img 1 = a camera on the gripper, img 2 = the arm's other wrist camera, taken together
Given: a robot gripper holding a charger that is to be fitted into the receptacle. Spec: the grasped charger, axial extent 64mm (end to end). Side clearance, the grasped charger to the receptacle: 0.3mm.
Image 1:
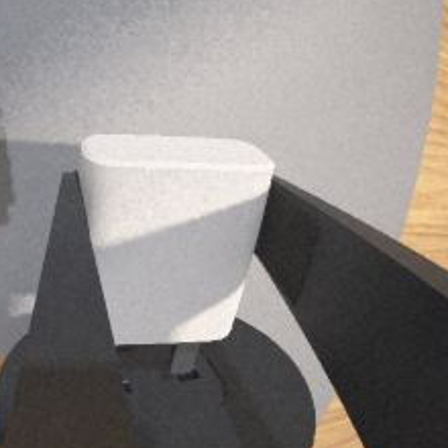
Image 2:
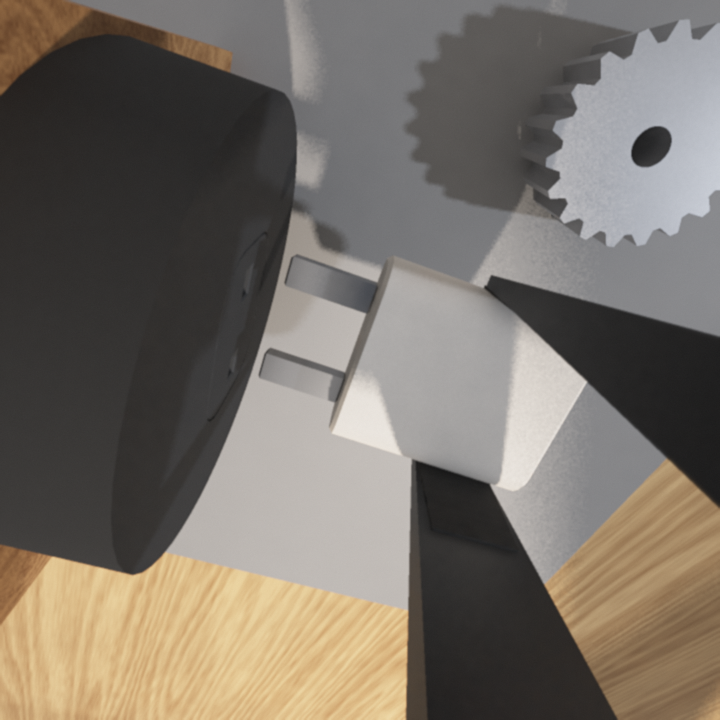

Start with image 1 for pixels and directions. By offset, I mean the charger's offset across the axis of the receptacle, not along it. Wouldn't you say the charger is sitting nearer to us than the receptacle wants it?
Yes

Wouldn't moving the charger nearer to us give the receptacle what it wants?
No

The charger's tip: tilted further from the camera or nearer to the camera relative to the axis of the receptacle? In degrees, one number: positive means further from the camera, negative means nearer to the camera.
+1

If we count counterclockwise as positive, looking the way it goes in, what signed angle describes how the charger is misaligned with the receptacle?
-10°

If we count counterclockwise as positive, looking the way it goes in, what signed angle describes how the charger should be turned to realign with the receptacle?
10°
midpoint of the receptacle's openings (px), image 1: (154, 381)
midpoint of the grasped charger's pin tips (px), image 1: (140, 371)
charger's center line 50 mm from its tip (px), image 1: (171, 210)
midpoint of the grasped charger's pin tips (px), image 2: (275, 317)
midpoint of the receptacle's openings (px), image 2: (239, 326)
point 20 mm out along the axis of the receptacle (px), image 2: (324, 352)
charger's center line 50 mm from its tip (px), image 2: (487, 389)
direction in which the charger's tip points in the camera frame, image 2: [-0.94, -0.32, -0.08]
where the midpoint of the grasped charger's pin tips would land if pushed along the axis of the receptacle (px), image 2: (241, 307)
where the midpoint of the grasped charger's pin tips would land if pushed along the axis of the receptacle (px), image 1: (137, 389)

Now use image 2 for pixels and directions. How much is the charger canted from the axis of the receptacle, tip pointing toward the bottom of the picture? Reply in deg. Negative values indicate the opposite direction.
-2

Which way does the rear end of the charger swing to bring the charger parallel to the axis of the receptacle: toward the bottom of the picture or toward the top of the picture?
up
